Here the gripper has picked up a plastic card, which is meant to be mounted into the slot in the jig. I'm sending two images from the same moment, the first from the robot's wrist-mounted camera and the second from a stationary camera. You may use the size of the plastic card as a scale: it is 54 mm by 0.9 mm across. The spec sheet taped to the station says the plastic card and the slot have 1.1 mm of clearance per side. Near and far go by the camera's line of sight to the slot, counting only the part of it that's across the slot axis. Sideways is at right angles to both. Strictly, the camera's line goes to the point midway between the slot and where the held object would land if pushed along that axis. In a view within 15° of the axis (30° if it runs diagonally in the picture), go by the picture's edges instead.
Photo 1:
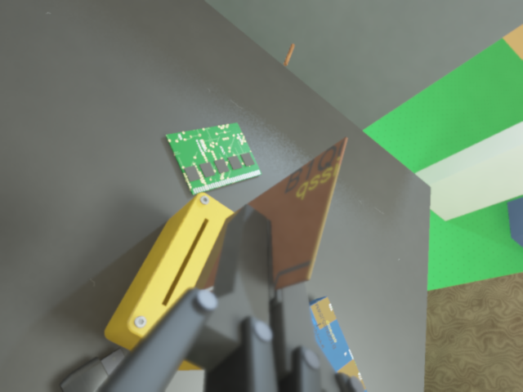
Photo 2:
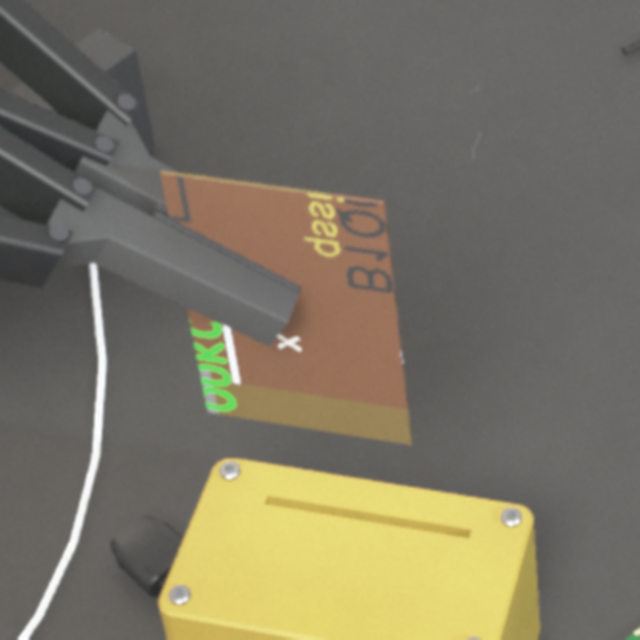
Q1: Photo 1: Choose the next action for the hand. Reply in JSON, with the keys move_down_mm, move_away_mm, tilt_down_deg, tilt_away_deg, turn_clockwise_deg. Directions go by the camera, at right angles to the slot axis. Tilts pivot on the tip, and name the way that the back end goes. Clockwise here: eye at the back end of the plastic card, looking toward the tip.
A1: {"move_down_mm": -6.8, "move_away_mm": 10.2, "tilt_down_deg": 0, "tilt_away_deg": 0, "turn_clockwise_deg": 0}

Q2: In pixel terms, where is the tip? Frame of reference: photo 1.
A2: (205, 264)

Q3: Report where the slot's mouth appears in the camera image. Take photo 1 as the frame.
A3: (187, 258)

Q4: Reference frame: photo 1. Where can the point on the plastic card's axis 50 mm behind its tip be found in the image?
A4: (263, 233)

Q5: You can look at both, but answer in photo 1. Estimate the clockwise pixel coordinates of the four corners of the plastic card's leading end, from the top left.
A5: (224, 220), (225, 221), (181, 316), (180, 315)

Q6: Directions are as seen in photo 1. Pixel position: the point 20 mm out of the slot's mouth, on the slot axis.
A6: (202, 249)

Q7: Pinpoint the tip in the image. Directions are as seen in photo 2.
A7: (309, 427)

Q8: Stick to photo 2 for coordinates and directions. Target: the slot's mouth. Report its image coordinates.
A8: (367, 516)

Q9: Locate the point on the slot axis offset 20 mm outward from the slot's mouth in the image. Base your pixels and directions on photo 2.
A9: (360, 468)

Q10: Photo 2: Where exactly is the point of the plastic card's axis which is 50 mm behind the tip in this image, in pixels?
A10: (288, 293)

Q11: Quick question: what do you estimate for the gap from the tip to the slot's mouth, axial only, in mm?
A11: 34 mm

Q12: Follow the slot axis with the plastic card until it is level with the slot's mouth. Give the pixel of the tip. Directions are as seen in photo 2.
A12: (322, 510)

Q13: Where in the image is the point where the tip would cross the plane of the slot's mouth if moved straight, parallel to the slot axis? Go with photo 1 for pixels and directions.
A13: (177, 278)

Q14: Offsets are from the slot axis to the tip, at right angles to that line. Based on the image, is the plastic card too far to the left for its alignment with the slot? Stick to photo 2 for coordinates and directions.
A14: Yes

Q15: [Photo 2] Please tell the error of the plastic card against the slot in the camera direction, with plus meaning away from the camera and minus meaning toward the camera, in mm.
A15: +5 mm
